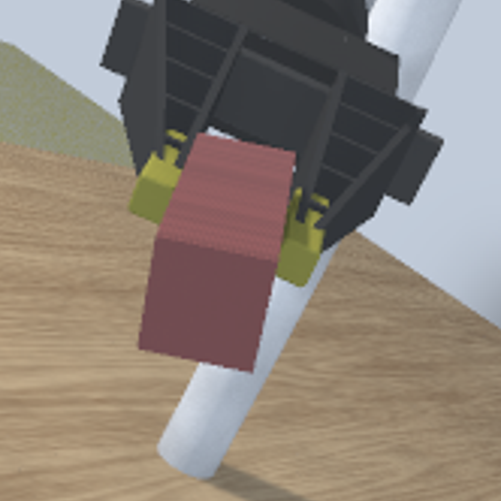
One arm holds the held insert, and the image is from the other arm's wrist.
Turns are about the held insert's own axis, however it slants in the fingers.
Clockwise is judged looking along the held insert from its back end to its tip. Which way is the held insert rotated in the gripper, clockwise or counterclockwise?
Clockwise
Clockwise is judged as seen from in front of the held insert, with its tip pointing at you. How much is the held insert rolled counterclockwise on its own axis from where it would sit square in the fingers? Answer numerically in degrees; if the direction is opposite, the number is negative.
12
